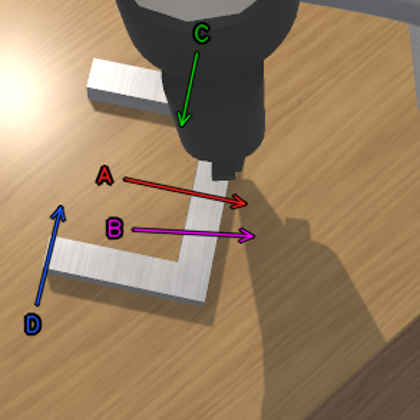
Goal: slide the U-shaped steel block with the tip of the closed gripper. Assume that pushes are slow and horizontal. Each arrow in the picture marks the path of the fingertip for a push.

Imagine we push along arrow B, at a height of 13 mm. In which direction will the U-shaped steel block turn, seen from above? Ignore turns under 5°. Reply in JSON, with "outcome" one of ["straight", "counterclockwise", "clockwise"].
{"outcome": "counterclockwise"}
